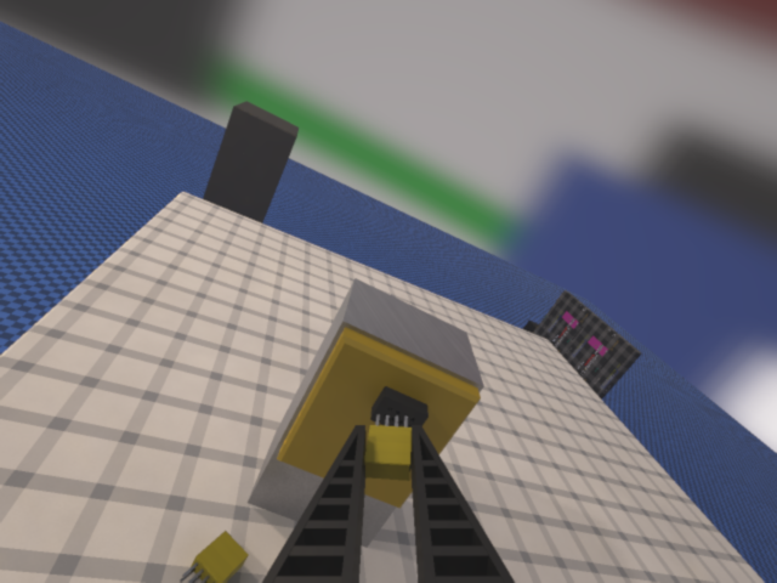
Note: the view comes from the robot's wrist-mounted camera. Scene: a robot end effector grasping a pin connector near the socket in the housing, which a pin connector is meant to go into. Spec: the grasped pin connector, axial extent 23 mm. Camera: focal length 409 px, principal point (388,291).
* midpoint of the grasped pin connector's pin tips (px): (392,419)
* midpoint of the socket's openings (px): (399,417)
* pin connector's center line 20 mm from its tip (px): (387,464)
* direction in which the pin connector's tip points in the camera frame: [0.08, -0.47, 0.88]
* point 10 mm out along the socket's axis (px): (399,435)
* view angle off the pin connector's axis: 46°
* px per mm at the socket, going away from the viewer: 2.0
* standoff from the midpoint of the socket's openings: 8 mm
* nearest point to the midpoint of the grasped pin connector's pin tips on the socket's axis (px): (399,431)
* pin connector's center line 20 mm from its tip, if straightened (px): (391,460)
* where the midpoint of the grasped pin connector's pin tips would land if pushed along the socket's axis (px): (392,406)
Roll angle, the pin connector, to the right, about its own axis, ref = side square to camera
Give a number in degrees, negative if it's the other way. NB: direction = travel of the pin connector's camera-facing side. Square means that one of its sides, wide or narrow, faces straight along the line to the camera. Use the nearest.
-4
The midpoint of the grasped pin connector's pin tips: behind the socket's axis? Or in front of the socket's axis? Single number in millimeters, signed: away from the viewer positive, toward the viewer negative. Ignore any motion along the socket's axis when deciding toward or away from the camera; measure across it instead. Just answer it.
-5
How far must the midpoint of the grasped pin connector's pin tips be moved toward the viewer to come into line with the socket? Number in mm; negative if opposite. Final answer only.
-5
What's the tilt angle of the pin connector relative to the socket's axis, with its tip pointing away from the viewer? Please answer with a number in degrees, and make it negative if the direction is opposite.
-6
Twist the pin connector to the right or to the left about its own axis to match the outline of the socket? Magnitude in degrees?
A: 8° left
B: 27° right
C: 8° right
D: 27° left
B
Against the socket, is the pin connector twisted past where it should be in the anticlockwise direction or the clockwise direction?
anticlockwise
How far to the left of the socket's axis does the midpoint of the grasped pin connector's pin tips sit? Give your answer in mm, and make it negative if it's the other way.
3
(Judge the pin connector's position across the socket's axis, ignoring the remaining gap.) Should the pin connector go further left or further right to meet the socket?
right
